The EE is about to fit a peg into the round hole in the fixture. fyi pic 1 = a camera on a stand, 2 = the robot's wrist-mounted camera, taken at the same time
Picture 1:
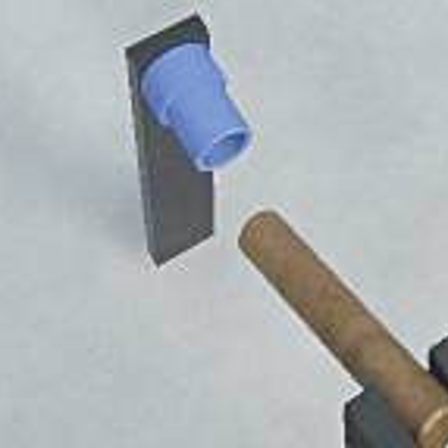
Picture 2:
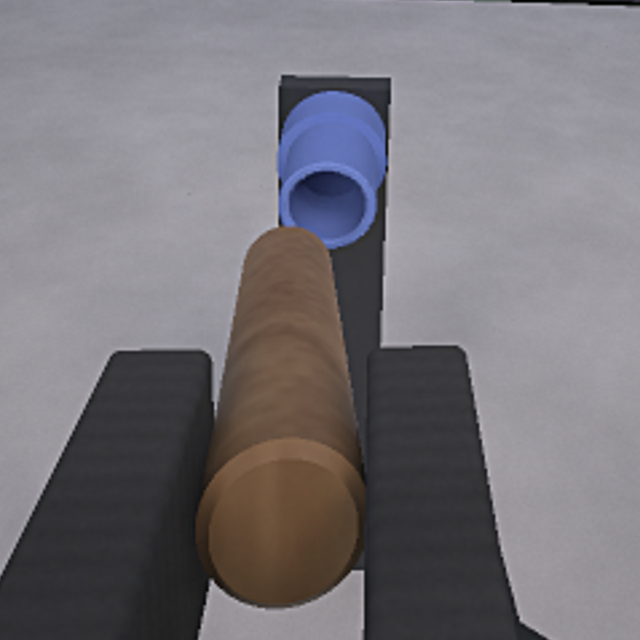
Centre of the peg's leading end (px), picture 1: (257, 229)
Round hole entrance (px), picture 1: (225, 150)
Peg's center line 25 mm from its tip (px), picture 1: (316, 294)
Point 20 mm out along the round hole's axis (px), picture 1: (264, 212)
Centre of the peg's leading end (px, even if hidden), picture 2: (287, 267)
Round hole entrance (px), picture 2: (327, 207)
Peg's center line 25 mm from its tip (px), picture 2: (286, 324)
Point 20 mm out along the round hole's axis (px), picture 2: (320, 271)
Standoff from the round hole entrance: 24.2 mm
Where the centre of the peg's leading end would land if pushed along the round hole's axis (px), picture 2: (300, 189)
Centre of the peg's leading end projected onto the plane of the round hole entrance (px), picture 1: (209, 152)
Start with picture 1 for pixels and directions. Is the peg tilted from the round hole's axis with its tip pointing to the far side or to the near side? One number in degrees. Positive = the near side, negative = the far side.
-16
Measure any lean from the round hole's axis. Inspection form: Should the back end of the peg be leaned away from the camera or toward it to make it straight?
The back end should be leaned 16° away from the camera.
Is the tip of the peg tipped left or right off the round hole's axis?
Left
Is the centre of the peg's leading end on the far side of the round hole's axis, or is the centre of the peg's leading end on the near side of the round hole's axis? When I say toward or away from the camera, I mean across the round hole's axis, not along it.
Near side
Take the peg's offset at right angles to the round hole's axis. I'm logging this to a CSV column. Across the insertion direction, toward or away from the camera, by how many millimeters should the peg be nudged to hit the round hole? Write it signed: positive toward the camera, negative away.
-4.5
